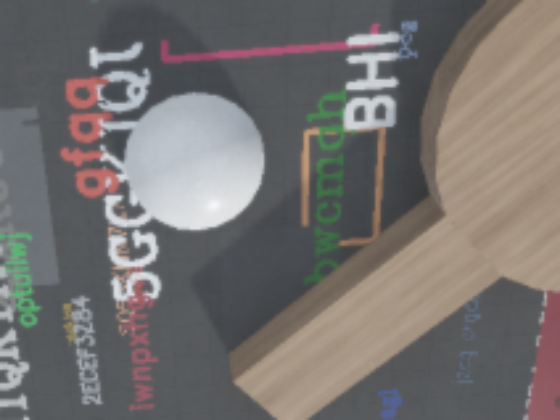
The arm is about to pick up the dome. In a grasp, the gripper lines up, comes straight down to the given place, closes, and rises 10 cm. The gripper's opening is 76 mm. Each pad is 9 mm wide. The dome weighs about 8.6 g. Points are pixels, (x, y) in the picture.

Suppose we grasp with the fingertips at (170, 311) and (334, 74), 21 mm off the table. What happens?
The fingers miss it, and close on air.
